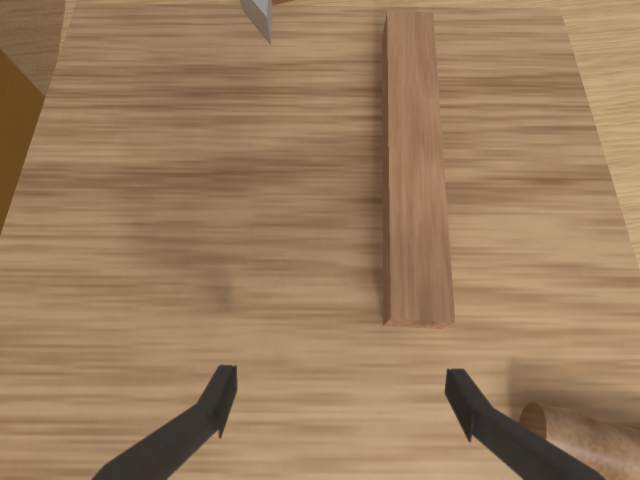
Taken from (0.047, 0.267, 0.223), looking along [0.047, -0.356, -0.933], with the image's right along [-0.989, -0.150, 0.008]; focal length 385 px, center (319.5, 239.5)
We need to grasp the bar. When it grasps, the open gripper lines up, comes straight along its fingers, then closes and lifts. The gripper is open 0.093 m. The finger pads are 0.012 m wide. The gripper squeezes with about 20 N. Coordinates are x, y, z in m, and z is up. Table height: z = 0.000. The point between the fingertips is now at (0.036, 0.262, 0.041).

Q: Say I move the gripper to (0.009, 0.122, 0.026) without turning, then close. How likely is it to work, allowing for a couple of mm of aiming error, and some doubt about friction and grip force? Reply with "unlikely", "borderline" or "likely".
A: borderline

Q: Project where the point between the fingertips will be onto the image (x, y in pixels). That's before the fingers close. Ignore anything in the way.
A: (414, 145)

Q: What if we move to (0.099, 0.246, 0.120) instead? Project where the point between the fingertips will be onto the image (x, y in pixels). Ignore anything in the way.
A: (143, 274)

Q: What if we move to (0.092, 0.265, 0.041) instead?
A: (217, 365)

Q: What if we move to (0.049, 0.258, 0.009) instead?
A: (316, 367)
